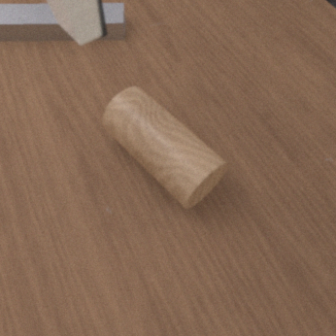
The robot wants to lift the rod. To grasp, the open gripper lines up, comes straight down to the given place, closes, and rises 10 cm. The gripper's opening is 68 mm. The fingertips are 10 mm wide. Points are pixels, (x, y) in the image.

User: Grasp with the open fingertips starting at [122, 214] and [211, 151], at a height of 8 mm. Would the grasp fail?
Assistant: No
